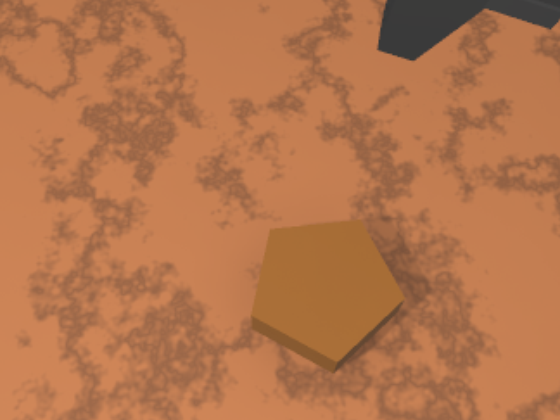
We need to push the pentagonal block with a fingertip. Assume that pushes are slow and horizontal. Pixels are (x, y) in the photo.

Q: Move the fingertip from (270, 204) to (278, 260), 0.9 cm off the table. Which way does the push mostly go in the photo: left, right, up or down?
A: down

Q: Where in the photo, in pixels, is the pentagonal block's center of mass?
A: (323, 290)

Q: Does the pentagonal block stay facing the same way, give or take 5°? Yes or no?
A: No
